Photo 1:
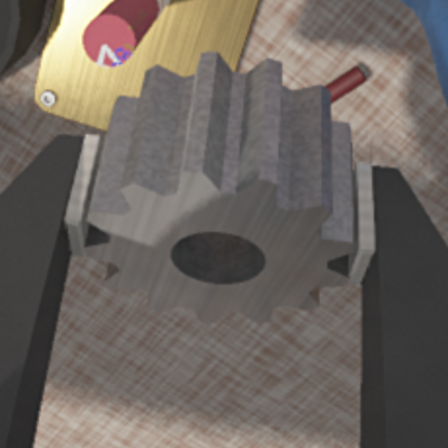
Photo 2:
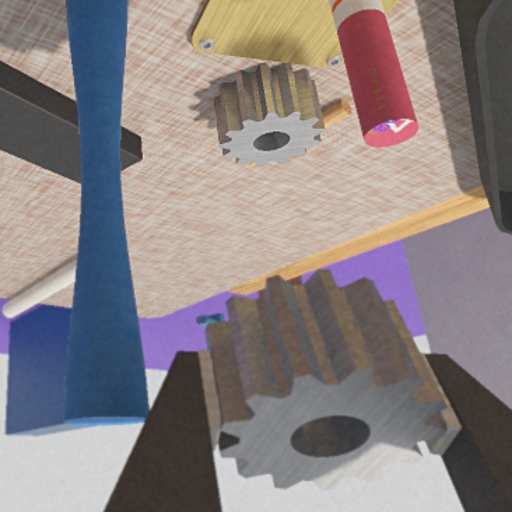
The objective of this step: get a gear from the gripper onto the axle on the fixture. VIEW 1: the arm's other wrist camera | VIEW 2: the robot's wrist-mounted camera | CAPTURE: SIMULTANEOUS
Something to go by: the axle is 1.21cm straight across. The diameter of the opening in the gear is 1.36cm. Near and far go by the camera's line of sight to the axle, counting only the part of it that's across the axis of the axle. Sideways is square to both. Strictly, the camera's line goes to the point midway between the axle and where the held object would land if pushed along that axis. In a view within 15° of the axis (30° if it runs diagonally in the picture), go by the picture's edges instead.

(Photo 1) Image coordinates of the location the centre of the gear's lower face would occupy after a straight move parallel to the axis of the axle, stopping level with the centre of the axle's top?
[245, 58]
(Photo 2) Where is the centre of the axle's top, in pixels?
[390, 133]
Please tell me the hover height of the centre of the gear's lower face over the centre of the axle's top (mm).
48.8
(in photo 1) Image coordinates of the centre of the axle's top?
[108, 41]
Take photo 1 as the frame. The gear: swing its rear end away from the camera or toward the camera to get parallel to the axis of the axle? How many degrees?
24° toward
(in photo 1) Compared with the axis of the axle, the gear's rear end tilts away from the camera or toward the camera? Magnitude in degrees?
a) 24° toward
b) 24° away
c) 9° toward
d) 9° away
b
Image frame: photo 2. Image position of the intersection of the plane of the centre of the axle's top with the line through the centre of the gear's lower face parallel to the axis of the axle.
[265, 135]
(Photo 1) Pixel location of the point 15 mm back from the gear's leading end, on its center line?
[221, 219]
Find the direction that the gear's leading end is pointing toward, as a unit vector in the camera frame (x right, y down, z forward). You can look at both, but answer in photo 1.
[0.09, -0.79, 0.61]
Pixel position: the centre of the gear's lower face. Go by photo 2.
[298, 337]
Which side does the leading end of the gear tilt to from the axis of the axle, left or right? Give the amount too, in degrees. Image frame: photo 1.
11° left
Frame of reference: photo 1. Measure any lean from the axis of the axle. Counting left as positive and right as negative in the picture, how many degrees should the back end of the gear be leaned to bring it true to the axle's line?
11°
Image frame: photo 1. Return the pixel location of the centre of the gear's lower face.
[229, 142]
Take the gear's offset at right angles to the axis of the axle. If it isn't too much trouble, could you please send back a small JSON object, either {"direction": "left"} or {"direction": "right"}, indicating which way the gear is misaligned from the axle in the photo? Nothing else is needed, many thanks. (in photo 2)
{"direction": "left"}
